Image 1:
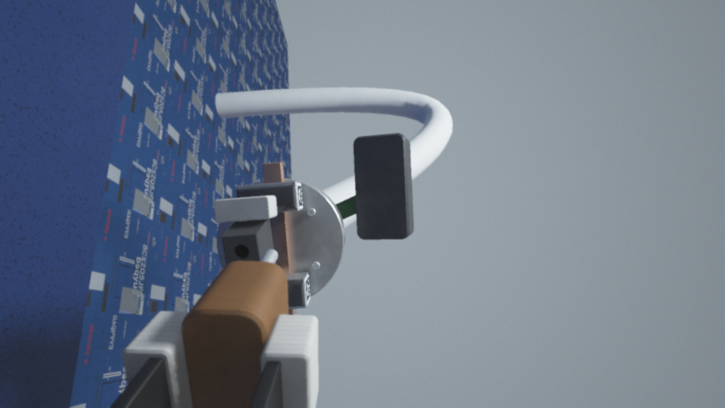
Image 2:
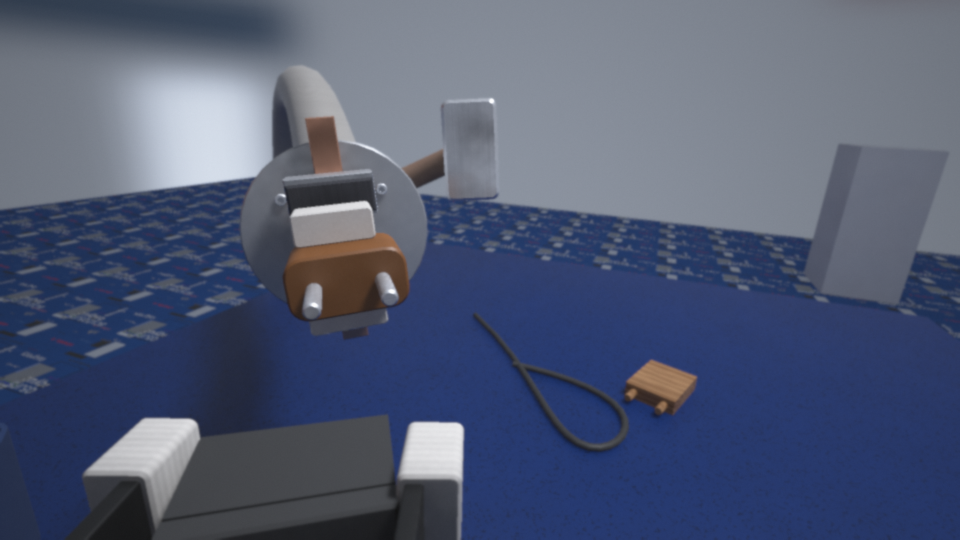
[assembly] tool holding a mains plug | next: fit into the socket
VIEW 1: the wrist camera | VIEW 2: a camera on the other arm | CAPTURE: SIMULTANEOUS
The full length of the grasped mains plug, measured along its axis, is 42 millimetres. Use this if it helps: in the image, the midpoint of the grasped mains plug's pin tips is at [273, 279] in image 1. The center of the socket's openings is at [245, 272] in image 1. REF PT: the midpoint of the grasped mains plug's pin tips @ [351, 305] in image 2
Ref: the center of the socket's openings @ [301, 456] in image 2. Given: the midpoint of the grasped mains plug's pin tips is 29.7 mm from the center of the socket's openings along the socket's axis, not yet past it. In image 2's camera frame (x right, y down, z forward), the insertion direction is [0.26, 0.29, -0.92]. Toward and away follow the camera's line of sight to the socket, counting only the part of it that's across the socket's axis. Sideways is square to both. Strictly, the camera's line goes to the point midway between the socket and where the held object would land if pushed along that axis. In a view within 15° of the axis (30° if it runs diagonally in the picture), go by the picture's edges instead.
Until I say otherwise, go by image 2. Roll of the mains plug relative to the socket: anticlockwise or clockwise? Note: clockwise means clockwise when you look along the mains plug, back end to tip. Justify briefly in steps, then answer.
Across its tip, its midline runs from [302, 314] to [398, 297]
Matched to the socket, that would run from [302, 309] to [398, 301]
So it's rolled about 6° clockwise
Final answer: clockwise
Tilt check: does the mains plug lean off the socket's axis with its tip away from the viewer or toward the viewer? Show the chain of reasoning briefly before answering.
Tip at [351, 305]
30 mm back along its center line: [347, 274]
If it were straight, that would be at [351, 269]
The difference has a component of 5.0 px away from the viewer
At about 3.1 px/mm, that's 5.0 / 3.1 = 1.6 mm
Its back end leans asin(1.6 / 30) = 3° that way, so its tip points toward the viewer
Final answer: toward
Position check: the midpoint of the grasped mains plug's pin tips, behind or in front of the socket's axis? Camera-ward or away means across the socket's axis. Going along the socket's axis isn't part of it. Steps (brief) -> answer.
Image 2: tip at [351, 305], socket at [301, 456]
Image 1: tip at [273, 279], socket at [245, 272]
Let g be the gap along the axis, d the offset away from image 2's camera, and s the offset to the right in image 2
s ≈ 7.6 mm
In image 2 it looks 34.9 mm out along the axis: 0.62 g - 0.79 d + 0.05 s = 34.9
In image 1 it looks -2.2 mm out along the axis: 0.51 g + 0.61 d - 0.61 s = -2.2
Solving: g = 29.4 mm, d = -20.6 mm
Final answer: in front
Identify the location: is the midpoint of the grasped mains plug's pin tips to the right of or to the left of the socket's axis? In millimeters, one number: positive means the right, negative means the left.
+7.6
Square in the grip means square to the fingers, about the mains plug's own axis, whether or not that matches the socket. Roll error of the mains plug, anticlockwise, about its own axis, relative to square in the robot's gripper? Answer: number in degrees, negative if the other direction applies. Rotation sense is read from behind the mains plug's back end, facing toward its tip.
0
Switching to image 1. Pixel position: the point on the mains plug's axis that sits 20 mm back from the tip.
[255, 316]
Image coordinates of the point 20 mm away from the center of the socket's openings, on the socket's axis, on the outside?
[229, 296]
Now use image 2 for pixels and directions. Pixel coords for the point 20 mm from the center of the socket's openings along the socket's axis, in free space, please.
[310, 400]
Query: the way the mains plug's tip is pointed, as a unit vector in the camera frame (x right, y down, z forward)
[0.30, 0.24, -0.92]
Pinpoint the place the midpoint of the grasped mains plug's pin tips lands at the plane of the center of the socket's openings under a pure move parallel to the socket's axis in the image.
[351, 363]
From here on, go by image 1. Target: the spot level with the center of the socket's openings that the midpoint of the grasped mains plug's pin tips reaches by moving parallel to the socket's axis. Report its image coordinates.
[287, 246]
